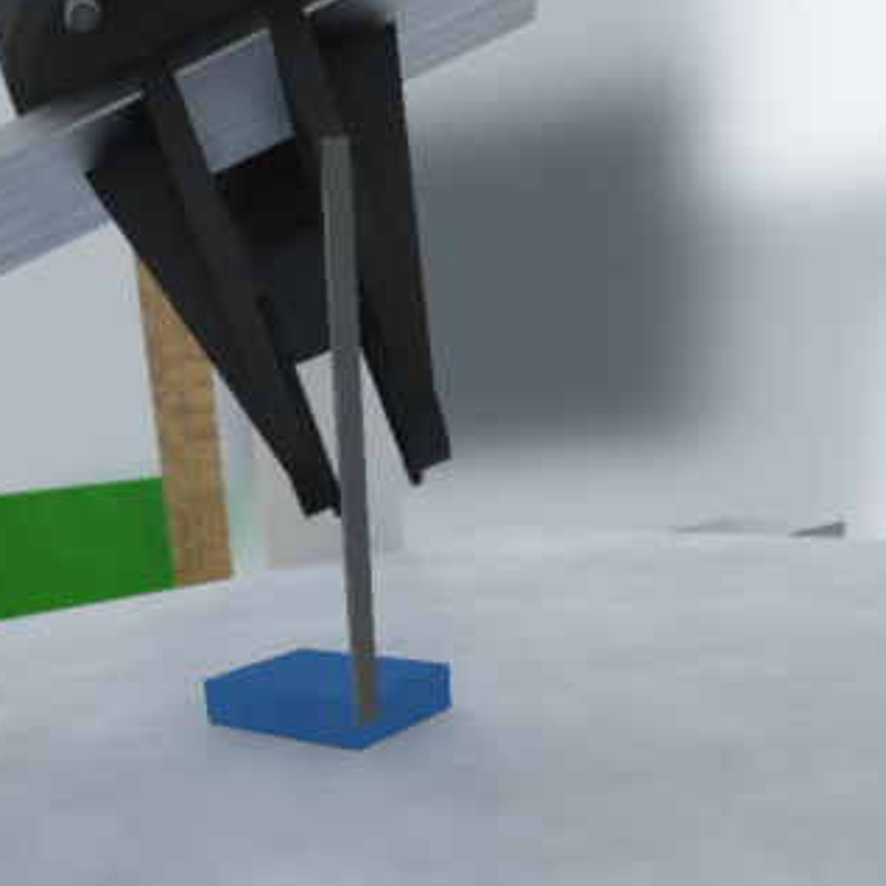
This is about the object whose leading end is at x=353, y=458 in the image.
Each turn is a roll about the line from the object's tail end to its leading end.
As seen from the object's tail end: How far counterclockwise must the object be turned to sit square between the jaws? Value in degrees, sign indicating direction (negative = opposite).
-17
